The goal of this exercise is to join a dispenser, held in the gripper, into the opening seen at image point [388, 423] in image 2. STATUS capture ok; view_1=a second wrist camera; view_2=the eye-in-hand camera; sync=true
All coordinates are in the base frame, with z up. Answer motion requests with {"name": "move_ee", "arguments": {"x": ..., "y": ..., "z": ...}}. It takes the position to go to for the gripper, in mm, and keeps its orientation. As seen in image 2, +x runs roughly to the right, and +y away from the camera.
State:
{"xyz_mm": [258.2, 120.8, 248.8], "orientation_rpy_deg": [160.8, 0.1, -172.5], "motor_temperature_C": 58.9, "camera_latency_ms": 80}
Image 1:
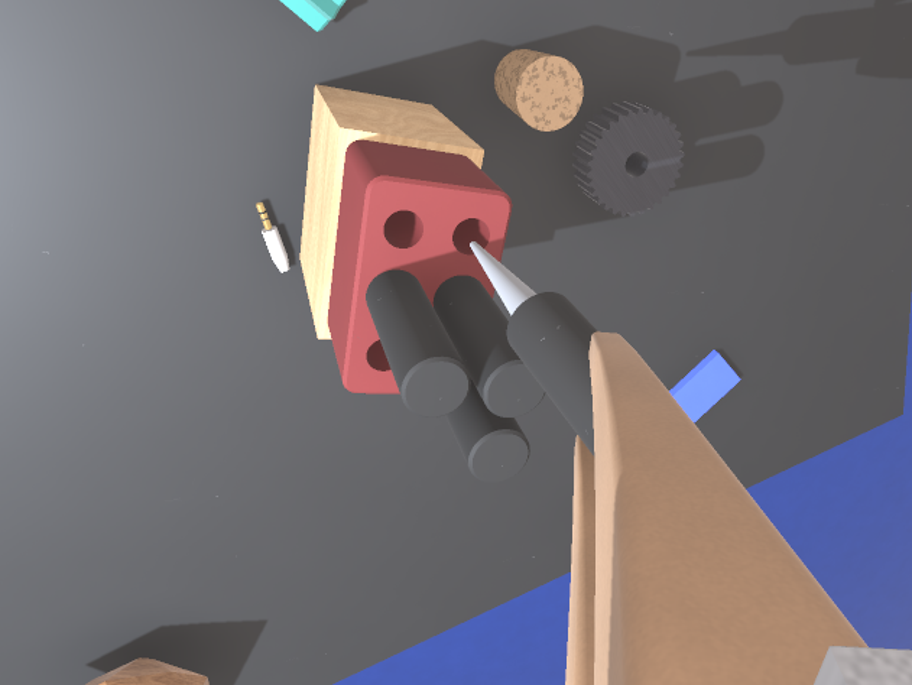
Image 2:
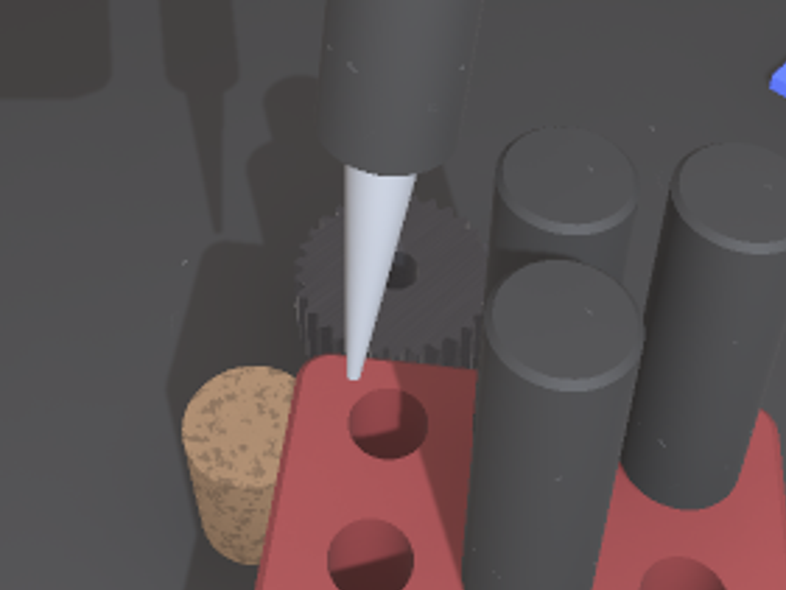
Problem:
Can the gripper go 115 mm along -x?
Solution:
{"name": "move_ee", "arguments": {"x": 143.2, "y": 120.8, "z": 248.8}}

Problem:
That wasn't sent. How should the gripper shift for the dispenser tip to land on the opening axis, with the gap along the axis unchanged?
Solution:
{"name": "move_ee", "arguments": {"x": 263.1, "y": 127.7, "z": 248.8}}
